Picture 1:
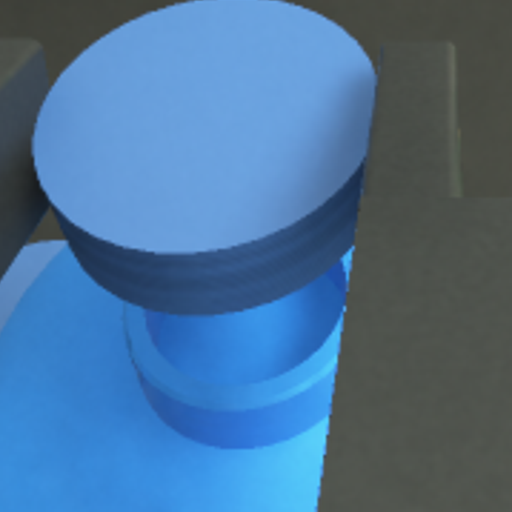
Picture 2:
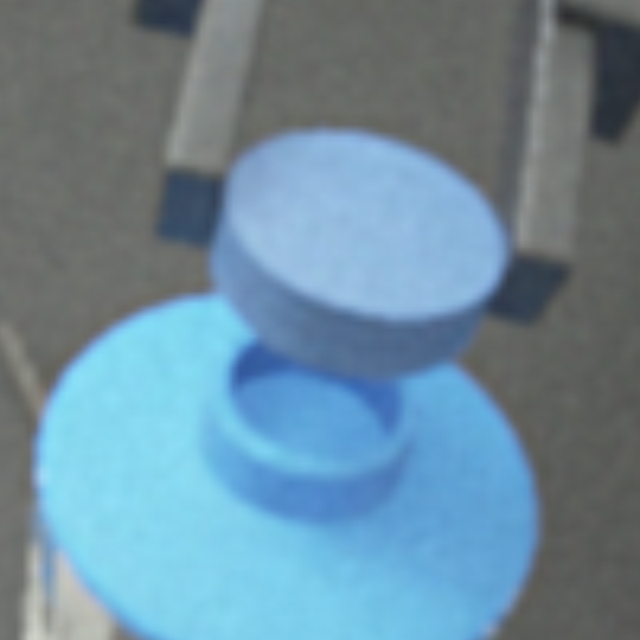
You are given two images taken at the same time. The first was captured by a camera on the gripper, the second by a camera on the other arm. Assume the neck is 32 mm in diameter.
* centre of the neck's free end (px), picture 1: x=247, y=290
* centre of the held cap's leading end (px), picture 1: x=226, y=174
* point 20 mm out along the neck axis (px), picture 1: x=229, y=195
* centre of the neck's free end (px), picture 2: x=315, y=391
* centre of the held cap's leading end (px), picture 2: x=346, y=283
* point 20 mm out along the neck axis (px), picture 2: x=342, y=292
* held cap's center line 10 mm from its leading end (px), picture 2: x=364, y=228
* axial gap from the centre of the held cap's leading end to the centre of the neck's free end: 22.6 mm
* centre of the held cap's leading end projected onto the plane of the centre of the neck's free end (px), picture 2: x=315, y=396
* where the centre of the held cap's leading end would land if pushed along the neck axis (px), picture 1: x=246, y=284

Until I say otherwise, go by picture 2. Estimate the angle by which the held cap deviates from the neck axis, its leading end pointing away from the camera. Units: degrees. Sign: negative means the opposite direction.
-1

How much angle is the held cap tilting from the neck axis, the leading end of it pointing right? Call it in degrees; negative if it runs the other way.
-1

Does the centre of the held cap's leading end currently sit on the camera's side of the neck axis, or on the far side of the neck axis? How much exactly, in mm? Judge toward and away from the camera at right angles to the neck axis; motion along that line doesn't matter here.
camera's side, 1.0 mm

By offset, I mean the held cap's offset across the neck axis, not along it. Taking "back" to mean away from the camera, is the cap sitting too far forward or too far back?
too far forward
